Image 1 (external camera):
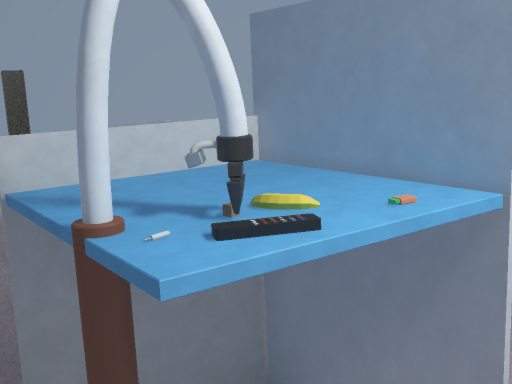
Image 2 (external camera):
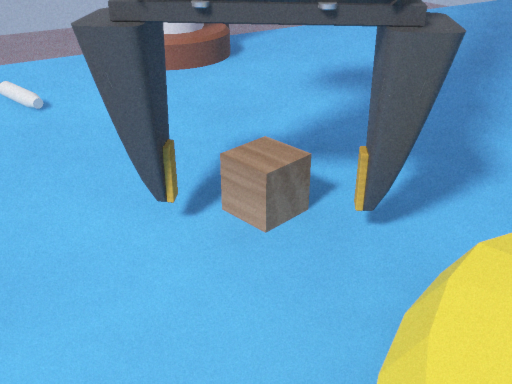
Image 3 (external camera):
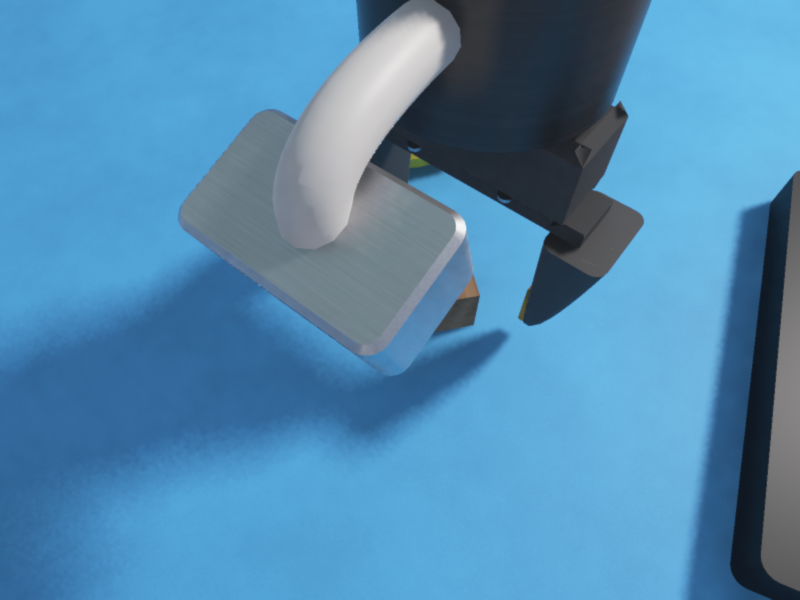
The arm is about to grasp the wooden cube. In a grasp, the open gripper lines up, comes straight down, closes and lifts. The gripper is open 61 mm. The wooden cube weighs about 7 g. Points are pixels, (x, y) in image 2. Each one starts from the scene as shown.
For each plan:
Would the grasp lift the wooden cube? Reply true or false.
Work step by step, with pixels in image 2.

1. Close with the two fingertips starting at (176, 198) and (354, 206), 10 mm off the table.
Way in: clear.
The fingers overlap it by 13 mm from their tips.
They meet a corner or a slope.
That's too steep for friction to hold.
Answer: false

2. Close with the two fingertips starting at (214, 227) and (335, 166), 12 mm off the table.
Way in: clear.
The fingers overlap it by 11 mm from their tips.
Width at the pads: 22 mm
Once gripped, the pads press on it head-on.
Weight: about 7 g
Center of mass: (265, 182), 10 mm horizontally from the middle of where it's gripped
The pads can hold that.
Answer: true

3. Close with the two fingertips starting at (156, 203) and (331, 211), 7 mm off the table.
Way in: clear.
The fingers overlap it by 16 mm from their tips.
They meet a corner or a slope.
That's too steep for friction to hold.
Answer: false

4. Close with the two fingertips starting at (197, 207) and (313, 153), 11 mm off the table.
Way in: clear.
The fingers overlap it by 11 mm from their tips.
Width at the pads: 22 mm
Once gripped, the pads press on it head-on.
Weight: about 7 g
Center of mass: (265, 182), 3 mm horizontally from the middle of where it's gripped
The pads can hold that.
Answer: true

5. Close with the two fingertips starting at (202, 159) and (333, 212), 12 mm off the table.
Way in: clear.
The fingers overlap it by 11 mm from their tips.
Width at the pads: 22 mm
Once gripped, the pads press on it head-on.
Weight: about 7 g
Center of mass: (265, 182), 3 mm horizontally from the middle of where it's gripped
The pads can hold that.
Answer: true

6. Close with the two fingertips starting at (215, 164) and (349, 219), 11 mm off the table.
Way in: clear.
The fingers overlap it by 12 mm from their tips.
Width at the pads: 21 mm
Once gripped, the pads press on it head-on.
Weight: about 7 g
Center of mass: (265, 182), 1 mm horizontally from the middle of where it's gripped
The pads can hold that.
Answer: true

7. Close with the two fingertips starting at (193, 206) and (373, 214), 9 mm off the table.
Way in: clear.
The fingers overlap it by 14 mm from their tips.
They only catch its edge, so the first finger pushes it aside.
Answer: false

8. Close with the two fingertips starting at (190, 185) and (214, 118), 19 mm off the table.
Way in: clear.
Between the pads: nothing. They close 4 mm to the side of it.
Answer: false
